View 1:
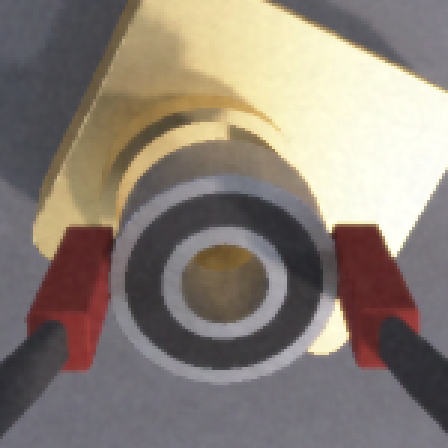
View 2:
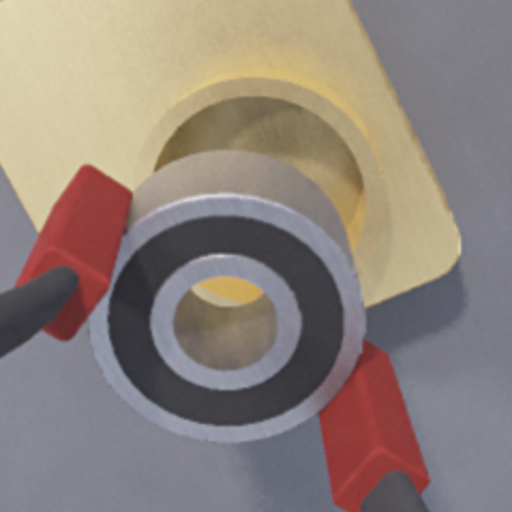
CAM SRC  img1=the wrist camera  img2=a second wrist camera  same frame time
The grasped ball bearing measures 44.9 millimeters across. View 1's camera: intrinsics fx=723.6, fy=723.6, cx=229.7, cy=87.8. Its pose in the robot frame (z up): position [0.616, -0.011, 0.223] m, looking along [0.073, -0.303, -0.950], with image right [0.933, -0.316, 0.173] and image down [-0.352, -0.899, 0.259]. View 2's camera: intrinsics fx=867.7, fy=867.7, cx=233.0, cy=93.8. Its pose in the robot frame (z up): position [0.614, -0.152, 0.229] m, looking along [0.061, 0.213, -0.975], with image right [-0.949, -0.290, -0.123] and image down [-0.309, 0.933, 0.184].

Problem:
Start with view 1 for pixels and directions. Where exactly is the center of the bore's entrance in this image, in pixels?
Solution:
(206, 207)
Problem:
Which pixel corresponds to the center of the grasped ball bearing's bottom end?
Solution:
(221, 235)
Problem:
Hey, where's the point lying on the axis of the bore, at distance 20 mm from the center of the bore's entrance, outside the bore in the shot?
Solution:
(219, 244)
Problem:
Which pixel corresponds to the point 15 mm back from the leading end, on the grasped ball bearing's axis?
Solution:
(223, 269)
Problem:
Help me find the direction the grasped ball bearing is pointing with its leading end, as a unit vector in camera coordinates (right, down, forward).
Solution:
[-0.04, -0.25, 0.97]
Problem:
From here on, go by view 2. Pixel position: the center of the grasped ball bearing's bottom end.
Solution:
(228, 265)
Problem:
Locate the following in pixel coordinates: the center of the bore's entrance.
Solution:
(256, 202)
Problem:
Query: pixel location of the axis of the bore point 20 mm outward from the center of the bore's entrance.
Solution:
(245, 234)
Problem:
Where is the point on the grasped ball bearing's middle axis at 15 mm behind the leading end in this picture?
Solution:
(226, 306)
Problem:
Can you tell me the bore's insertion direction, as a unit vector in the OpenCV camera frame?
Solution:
[0.12, -0.18, 0.98]
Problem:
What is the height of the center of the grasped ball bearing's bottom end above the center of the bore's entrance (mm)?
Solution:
25.3
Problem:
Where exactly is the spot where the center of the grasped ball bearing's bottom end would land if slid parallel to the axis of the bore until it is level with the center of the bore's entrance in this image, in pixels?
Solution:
(244, 220)
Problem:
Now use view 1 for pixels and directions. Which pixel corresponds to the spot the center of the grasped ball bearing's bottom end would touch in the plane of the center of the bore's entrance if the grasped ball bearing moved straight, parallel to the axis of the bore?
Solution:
(205, 190)
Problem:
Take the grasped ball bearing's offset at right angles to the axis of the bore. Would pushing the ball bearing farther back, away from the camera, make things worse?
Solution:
No
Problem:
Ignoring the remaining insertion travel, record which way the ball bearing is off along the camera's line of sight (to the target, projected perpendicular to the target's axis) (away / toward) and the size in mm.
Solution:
Toward, 4.7 mm
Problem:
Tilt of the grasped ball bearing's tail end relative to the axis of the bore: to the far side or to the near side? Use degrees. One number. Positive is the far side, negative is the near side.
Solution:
-3
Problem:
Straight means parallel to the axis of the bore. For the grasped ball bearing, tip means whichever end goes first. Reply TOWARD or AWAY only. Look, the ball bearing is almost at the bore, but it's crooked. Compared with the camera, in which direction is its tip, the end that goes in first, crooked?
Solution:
AWAY
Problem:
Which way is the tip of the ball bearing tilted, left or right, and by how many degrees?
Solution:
Right, 7 degrees
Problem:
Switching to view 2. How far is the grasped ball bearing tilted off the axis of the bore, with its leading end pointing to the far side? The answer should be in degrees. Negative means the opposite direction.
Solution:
-3
